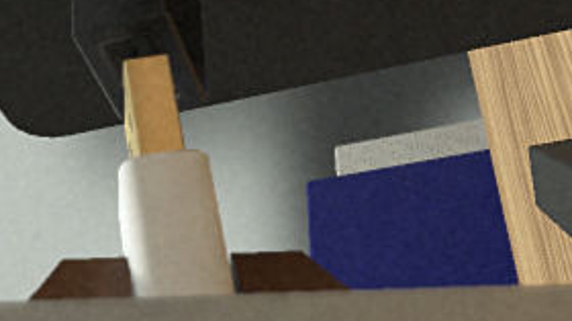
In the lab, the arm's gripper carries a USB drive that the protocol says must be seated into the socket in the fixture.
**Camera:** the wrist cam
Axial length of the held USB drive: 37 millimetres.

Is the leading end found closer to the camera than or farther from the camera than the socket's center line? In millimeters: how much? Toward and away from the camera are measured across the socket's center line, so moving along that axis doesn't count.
0 mm
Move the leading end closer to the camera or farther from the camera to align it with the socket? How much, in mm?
0 mm
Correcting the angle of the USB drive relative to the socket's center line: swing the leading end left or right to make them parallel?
right
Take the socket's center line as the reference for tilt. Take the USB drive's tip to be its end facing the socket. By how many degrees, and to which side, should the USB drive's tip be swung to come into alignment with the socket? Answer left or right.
6 degrees, right
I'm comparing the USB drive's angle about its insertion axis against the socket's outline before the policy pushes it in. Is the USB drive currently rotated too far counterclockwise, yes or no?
No.
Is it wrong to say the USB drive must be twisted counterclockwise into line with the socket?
No
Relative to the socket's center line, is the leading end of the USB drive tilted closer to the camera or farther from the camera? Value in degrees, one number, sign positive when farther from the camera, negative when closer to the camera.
1
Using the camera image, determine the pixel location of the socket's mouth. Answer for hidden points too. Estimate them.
x=142, y=72
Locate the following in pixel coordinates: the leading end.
x=145, y=90
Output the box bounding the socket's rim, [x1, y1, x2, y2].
[101, 33, 180, 107]
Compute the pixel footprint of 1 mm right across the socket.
9.5
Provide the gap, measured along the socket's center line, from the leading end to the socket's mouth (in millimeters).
2 mm
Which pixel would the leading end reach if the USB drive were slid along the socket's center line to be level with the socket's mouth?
x=144, y=71
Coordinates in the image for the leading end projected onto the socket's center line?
x=143, y=91
